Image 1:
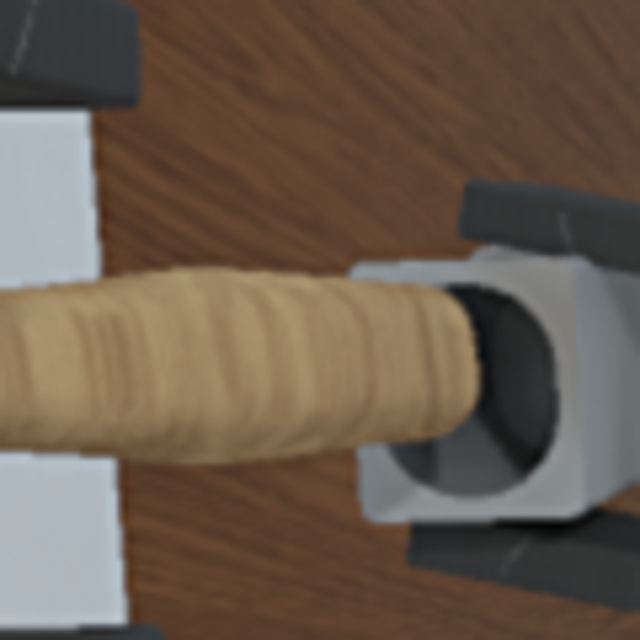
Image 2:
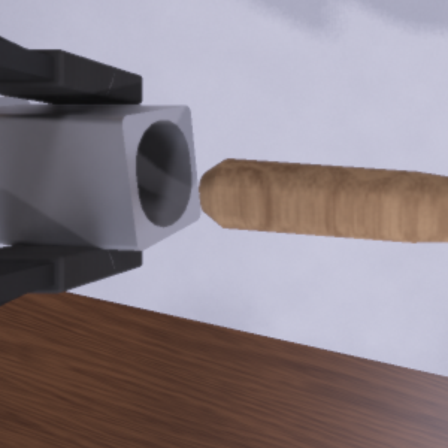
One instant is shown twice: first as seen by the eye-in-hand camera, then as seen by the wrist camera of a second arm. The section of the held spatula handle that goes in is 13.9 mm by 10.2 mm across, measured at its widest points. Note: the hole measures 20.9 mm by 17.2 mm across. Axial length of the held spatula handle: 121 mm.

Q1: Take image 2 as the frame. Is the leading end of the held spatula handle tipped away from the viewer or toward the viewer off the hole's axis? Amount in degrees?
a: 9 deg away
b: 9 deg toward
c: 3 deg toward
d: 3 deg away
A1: c

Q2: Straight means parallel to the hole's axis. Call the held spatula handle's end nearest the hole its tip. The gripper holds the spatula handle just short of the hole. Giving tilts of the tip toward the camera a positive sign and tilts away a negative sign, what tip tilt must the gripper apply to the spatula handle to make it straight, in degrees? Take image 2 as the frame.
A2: -3°

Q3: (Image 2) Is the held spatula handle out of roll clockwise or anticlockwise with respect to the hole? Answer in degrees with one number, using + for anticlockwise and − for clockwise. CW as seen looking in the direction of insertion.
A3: 7

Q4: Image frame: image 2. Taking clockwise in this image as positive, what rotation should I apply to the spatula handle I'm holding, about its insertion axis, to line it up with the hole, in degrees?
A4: +7°

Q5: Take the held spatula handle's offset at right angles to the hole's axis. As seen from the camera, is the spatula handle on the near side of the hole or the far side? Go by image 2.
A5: far

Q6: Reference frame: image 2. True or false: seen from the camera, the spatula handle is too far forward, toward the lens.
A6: False

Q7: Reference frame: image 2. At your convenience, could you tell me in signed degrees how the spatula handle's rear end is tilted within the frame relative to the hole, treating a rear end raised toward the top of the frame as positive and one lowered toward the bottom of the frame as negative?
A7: -2°

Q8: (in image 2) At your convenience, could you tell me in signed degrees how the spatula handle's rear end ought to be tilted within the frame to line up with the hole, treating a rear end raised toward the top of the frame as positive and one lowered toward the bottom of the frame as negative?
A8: +2°

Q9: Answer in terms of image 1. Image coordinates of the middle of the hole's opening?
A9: [467, 391]

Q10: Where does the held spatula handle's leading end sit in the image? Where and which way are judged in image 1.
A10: [435, 360]

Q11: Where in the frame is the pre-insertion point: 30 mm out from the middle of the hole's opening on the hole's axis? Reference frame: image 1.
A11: [341, 420]

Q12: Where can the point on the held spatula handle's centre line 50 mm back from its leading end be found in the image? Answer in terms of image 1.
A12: [129, 368]

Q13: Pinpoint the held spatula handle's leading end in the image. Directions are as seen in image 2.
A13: [207, 192]

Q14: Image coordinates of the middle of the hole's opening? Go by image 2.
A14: [166, 173]

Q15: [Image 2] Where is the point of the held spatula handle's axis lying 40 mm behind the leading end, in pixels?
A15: [411, 207]

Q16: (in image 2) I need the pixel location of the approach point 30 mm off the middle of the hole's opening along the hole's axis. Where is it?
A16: [315, 177]

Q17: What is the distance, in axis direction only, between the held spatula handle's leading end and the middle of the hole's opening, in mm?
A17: 8.2 mm

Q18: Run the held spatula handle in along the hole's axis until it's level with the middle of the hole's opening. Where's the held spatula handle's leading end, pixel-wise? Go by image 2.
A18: [167, 190]

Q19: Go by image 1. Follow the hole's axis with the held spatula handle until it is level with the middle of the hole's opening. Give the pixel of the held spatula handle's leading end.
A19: [465, 355]
